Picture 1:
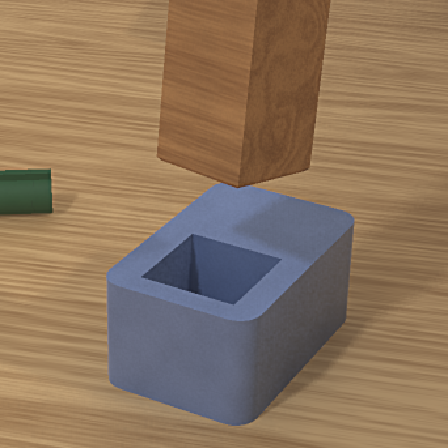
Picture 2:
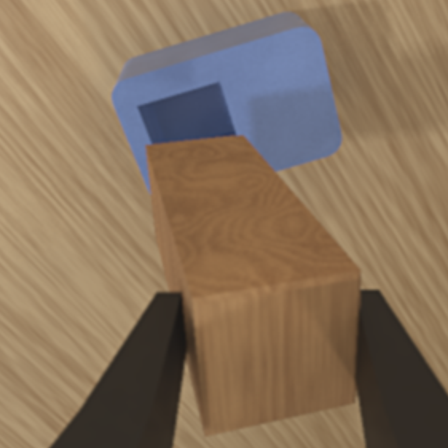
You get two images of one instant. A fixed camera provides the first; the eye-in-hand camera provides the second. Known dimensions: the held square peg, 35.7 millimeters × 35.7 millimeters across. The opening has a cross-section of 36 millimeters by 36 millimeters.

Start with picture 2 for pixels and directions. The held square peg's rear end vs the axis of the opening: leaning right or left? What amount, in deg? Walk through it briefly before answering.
Tip at (198, 184)
50 mm back along its center line: (226, 242)
If it were straight, that would be at (200, 252)
The difference has a component of 26.2 px right
At about 3.36 px/mm, that's 26.2 / 3.36 = 7.8 mm
Its rear end leans asin(7.8 / 50) = 9° that way, so its tip points left
=> Right, 9°
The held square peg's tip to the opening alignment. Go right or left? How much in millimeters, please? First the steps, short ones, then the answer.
Tip at (198, 184), opening at (192, 133)
Gap along the axis ≈ 40.6 mm
Pushed straight in, it lands at (197, 146)
Its miss has a component of 5.0 px right
Scale that way ≈ 2.34 px/mm
Offset = 5.0 / 2.34 = 2.1 mm
=> Left, 2.1 mm
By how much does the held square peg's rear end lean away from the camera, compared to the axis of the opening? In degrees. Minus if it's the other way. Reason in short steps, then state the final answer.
Tip at (198, 184)
50 mm back along its center line: (226, 242)
If it were straight, that would be at (200, 252)
The difference has a component of 8.9 px closer to the camera
At about 2.89 px/mm, that's 8.9 / 2.89 = 3.1 mm
Its rear end leans asin(3.1 / 50) = 4° that way, so its tip points farther from the camera
=> -4
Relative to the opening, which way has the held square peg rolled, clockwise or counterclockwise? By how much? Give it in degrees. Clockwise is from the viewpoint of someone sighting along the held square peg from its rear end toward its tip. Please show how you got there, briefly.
Across its tip, its midline runs from (153, 190) to (241, 179)
Matched to the opening, that would run from (155, 200) to (239, 169)
So it's rolled about 14° clockwise
=> Clockwise, 14°
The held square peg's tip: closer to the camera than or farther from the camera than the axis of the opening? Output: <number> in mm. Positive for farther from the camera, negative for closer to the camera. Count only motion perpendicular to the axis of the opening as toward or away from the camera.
6.3
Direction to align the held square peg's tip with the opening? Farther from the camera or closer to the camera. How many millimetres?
Closer, 6.3 mm
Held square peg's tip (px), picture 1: (233, 165)
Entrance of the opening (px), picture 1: (212, 268)
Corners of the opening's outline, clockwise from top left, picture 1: (140, 277), (192, 233), (282, 259), (234, 305)
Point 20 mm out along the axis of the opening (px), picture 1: (213, 216)
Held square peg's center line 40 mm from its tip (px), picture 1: (245, 44)
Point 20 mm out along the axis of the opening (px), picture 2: (192, 149)
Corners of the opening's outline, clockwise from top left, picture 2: (136, 106), (219, 81), (244, 158), (166, 181)
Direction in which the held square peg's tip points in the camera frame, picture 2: [-0.27, -0.38, 0.88]
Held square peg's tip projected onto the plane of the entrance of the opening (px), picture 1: (229, 272)
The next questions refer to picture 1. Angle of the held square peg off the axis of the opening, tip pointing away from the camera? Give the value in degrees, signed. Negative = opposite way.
-9
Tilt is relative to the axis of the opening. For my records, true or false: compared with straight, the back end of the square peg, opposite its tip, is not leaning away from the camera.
False
